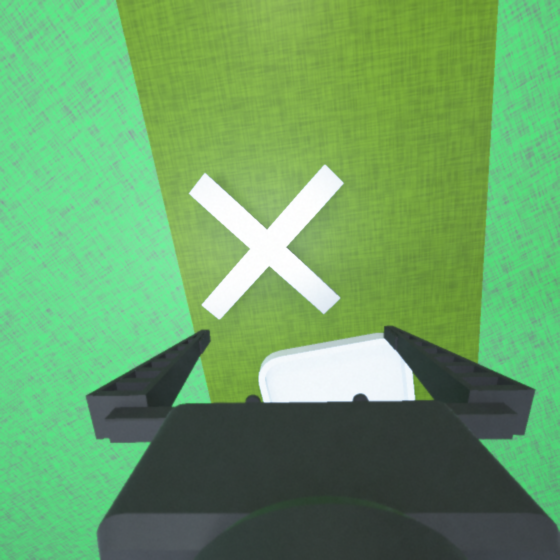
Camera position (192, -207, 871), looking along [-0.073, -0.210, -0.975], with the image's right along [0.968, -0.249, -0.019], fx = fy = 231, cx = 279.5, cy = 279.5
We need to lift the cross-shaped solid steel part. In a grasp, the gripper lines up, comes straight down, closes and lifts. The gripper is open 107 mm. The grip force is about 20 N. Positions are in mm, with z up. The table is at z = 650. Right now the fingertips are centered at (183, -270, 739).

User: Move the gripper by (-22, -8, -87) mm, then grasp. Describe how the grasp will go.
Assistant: A finger hits the cross-shaped solid steel part on the way in.
